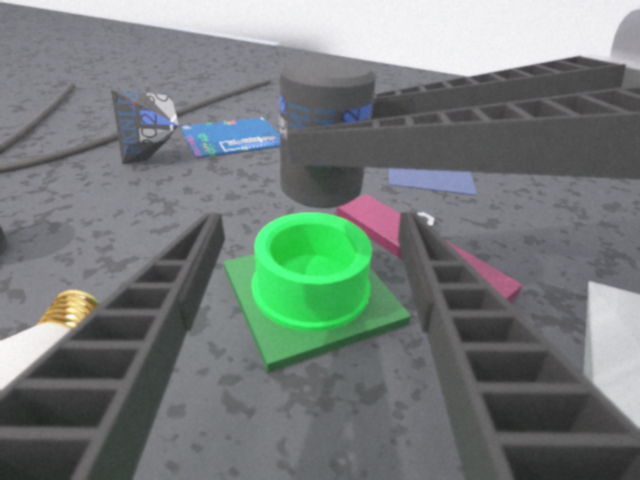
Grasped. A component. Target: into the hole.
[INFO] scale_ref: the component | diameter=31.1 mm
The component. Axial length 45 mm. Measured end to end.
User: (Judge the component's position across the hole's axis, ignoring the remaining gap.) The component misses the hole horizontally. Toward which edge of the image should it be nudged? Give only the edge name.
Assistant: left
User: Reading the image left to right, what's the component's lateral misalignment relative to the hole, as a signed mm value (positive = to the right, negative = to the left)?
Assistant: +1.6 mm
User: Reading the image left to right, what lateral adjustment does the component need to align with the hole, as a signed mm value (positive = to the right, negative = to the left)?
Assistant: -1.6 mm
